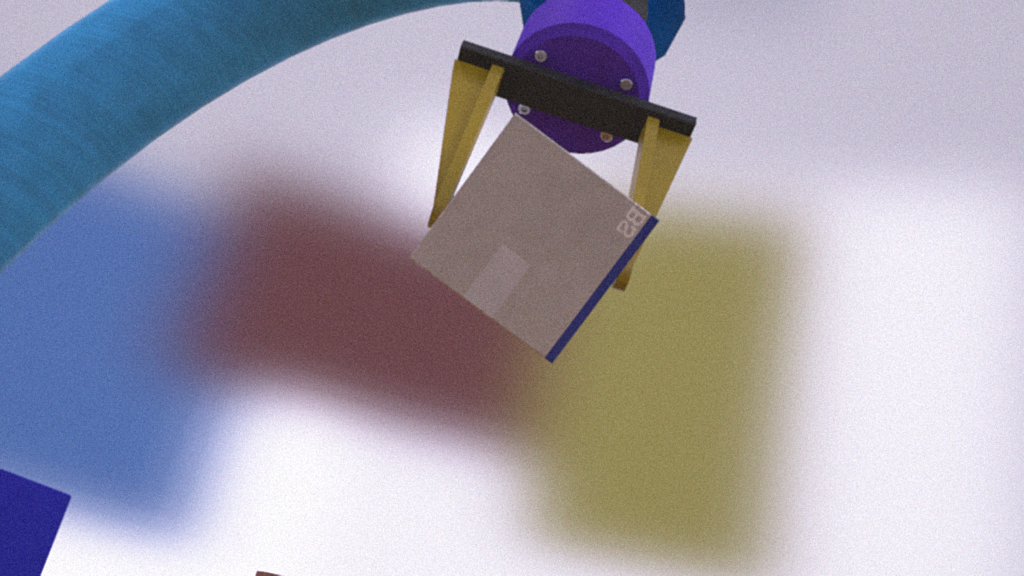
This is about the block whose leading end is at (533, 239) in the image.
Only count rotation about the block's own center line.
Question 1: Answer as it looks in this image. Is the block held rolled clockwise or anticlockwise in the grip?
clockwise

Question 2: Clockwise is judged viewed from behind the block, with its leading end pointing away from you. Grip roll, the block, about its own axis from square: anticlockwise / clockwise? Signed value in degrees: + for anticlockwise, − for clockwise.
18
